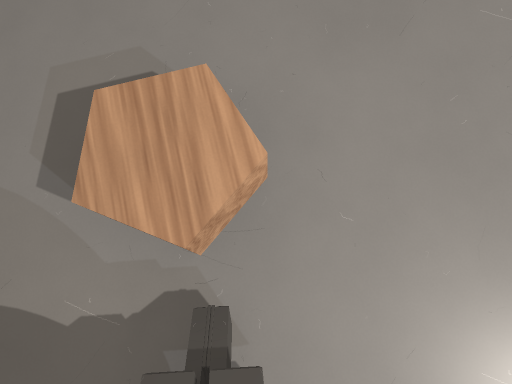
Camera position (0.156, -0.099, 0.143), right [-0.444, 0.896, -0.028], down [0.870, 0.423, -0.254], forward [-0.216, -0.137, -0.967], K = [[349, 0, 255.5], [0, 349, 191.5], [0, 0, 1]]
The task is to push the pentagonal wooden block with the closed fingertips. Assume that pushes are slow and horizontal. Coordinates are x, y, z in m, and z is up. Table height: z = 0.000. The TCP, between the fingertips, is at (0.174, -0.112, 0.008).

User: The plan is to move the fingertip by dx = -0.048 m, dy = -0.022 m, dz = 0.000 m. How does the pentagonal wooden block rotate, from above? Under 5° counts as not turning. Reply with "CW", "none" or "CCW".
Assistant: CCW
